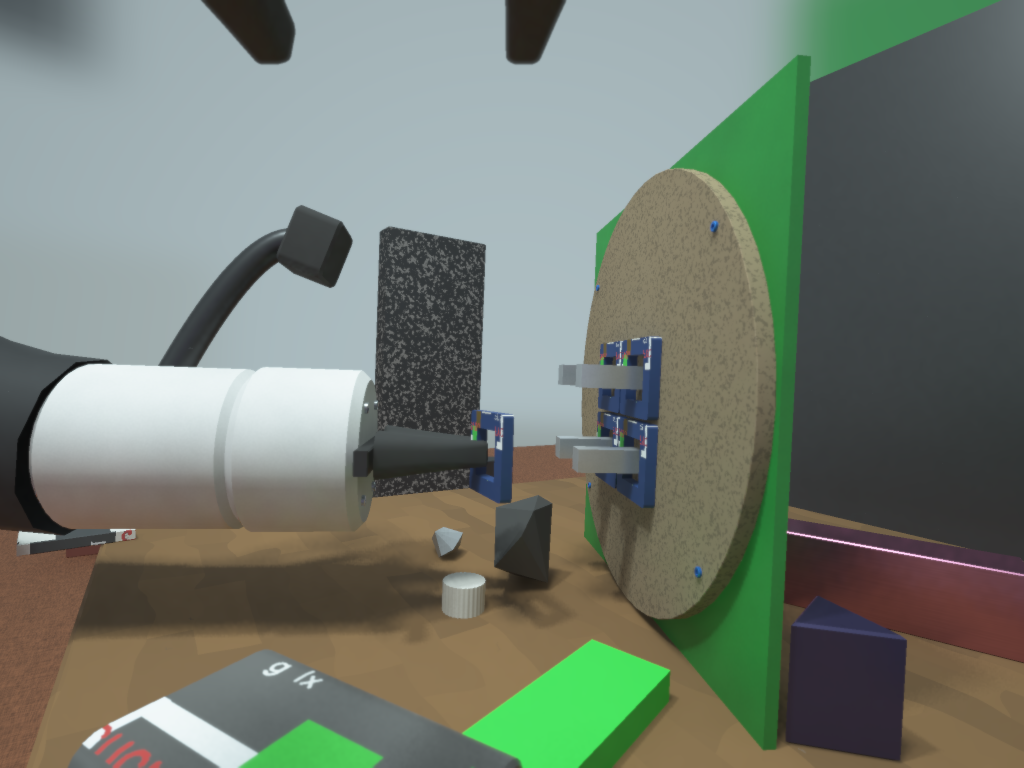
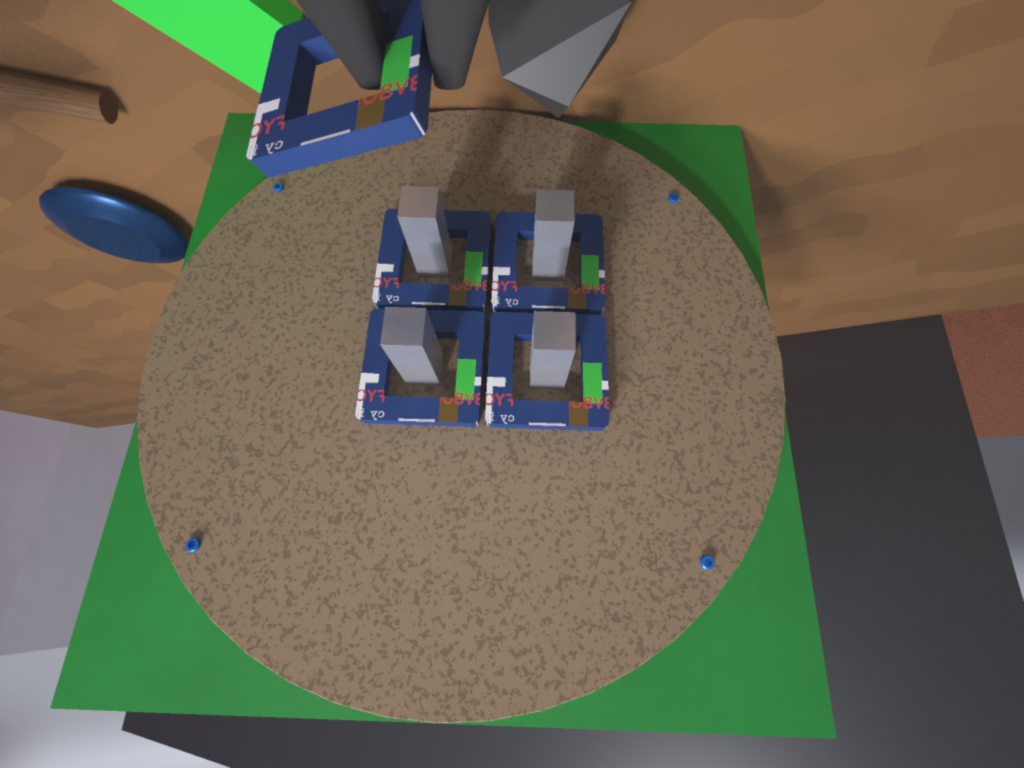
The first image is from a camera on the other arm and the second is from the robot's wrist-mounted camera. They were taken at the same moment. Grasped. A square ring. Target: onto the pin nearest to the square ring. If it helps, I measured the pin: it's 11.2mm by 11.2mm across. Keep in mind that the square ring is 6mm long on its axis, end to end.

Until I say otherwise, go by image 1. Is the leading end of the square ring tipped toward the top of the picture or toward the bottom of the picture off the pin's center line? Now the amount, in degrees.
2° up
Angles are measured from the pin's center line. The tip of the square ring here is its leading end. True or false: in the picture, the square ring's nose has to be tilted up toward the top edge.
False
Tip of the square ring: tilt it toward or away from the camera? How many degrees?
Toward, 17°
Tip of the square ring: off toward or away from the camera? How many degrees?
Away, 17°
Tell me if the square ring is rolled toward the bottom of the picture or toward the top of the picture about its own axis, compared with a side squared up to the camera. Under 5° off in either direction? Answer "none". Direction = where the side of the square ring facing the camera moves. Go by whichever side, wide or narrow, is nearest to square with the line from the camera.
down
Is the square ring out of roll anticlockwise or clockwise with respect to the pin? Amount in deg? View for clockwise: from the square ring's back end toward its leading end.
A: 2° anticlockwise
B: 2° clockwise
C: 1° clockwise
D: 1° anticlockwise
A
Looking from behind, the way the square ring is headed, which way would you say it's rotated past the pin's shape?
Counterclockwise.
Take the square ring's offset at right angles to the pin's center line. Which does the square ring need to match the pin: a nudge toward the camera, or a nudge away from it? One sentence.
It needs a nudge away from the camera.
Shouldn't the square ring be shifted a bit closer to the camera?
No
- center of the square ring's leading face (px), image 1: [495, 453]
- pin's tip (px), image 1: [575, 459]
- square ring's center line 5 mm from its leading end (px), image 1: [486, 453]
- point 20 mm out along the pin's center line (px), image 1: [534, 458]
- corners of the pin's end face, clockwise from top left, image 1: [573, 445], [578, 449], [577, 472], [572, 468]
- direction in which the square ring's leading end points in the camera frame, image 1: [0.91, 0.03, 0.41]
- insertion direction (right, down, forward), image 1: [0.99, 0.03, 0.13]
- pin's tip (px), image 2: [418, 201]
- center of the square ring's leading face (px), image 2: [352, 89]
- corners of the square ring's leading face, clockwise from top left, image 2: [293, 50], [438, 0], [427, 137], [265, 179]
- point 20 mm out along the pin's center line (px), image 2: [403, 149]
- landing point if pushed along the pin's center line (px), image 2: [395, 209]
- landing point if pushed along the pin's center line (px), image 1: [578, 455]
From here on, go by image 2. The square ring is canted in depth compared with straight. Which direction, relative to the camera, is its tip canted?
Toward the camera
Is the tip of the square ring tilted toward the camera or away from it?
toward
